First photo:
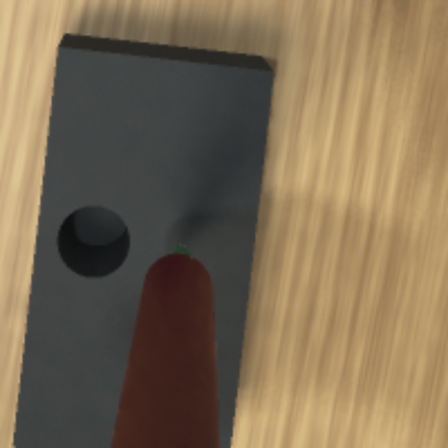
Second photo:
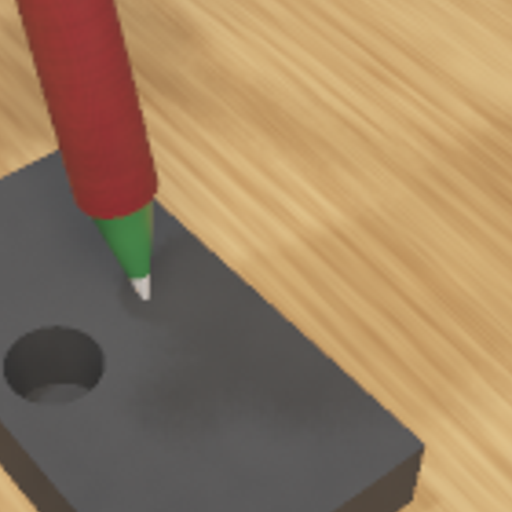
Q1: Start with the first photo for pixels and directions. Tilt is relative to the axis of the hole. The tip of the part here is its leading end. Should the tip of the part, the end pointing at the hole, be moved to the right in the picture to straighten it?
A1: No
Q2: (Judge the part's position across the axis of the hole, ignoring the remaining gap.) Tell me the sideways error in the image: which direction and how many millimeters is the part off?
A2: Right, 26.8 mm
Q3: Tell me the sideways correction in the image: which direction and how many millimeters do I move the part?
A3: Left, 26.8 mm
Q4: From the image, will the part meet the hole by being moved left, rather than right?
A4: Yes
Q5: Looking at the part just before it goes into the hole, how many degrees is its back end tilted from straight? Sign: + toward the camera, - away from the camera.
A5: +8°
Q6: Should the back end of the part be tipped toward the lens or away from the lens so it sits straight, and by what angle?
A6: Away from the lens, 8°
